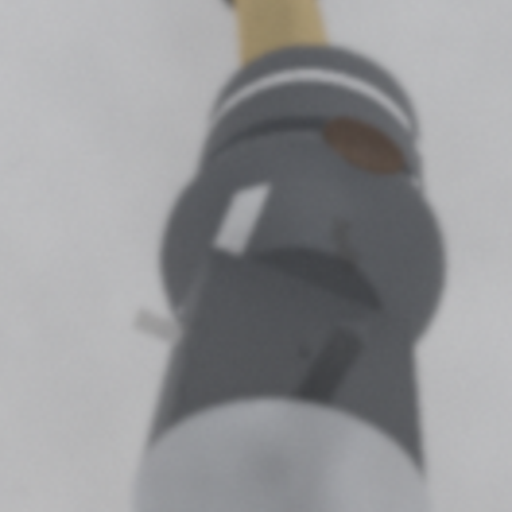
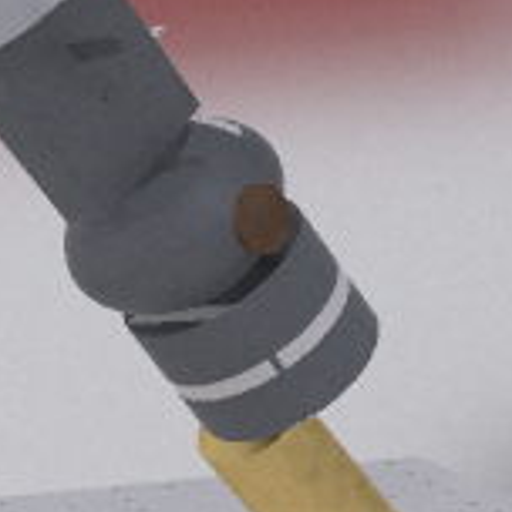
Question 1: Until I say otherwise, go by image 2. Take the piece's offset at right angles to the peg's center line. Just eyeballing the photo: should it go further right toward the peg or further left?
It should go further left.
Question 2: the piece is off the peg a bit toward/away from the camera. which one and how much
toward, 3.7 mm
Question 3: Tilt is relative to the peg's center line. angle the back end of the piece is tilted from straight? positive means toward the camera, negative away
-7°
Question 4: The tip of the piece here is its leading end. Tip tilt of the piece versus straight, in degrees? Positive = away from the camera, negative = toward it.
-7°
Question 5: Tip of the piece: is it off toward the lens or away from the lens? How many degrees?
Toward the lens, 7°
